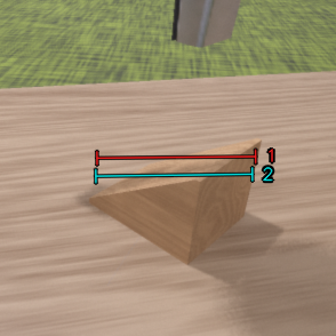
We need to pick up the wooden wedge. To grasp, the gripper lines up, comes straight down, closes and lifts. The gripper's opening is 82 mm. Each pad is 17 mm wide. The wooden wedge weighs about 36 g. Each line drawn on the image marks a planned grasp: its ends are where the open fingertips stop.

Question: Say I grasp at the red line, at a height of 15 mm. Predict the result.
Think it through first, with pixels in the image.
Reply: Open fingertips: [97, 158] and [255, 156]
Way in: clear.
The fingers overlap it by 7 mm from their tips.
They meet a corner or a slope.
That's too steep for friction to hold.
Answer: It slips out of the fingers as they lift.
